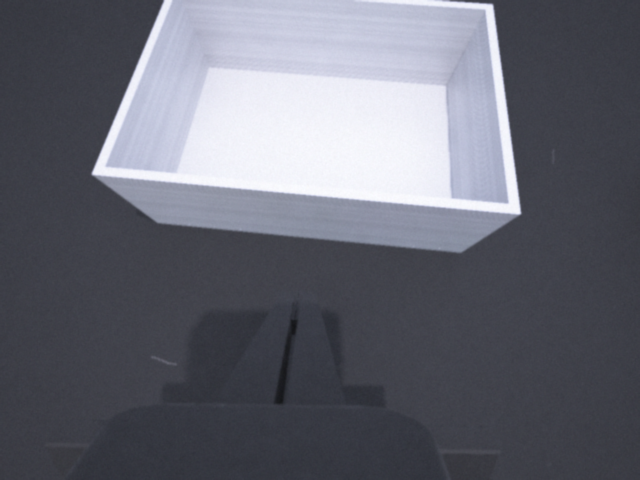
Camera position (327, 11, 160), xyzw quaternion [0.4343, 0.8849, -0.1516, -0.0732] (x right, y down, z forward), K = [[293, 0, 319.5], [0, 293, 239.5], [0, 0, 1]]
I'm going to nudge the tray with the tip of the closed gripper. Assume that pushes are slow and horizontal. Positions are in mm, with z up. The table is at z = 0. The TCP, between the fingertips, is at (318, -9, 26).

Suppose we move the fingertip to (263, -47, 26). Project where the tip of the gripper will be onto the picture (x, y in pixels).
(308, 170)

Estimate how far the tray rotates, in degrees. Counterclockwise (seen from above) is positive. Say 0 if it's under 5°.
0

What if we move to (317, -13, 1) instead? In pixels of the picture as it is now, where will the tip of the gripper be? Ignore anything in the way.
(297, 298)

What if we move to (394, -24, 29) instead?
(144, 430)

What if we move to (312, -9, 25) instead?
(306, 288)
